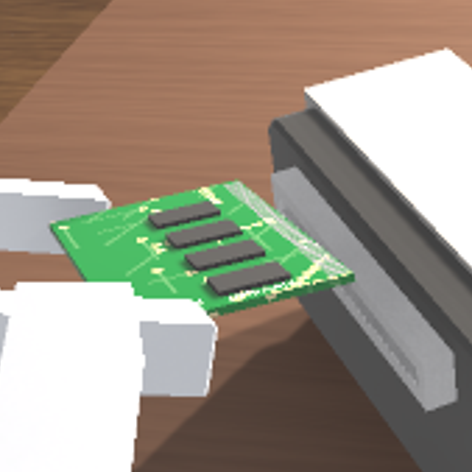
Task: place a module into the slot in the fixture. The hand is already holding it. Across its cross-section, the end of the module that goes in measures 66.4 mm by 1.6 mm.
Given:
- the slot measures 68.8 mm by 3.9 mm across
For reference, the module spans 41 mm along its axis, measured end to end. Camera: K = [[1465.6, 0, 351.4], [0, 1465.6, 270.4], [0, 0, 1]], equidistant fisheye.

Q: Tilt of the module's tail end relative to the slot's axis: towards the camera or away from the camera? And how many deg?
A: towards, 2°

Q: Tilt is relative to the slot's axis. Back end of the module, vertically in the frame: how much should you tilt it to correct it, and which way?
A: 4°, down

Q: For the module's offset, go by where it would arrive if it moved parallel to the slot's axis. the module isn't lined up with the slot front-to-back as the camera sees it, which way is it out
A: forward, toward the camera

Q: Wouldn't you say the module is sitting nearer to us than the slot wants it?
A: Yes

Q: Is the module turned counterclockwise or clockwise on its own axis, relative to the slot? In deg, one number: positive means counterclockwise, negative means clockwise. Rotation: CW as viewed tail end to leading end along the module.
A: 13

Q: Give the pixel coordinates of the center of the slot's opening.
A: [341, 282]

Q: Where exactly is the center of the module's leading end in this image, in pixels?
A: [291, 225]

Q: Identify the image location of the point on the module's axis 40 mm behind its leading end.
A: [87, 273]

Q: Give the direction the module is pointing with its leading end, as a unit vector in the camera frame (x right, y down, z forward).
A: [0.92, -0.23, 0.31]

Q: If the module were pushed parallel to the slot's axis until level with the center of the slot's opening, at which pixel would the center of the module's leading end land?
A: [330, 212]
